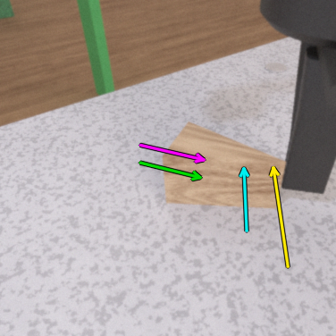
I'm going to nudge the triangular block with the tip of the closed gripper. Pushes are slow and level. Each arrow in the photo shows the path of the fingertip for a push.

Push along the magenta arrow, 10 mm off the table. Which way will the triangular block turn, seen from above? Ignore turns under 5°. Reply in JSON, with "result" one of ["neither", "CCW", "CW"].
{"result": "CW"}
